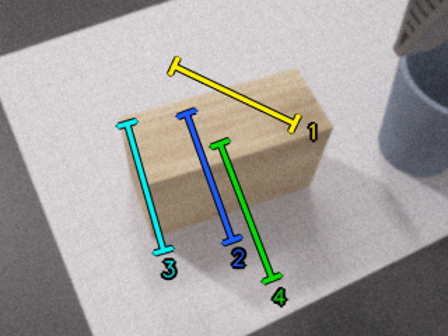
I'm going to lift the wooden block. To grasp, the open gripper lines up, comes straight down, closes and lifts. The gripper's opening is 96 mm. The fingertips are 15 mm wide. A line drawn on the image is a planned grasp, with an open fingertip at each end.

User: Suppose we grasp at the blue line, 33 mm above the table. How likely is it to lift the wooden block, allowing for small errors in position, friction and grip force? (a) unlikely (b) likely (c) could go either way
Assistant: b
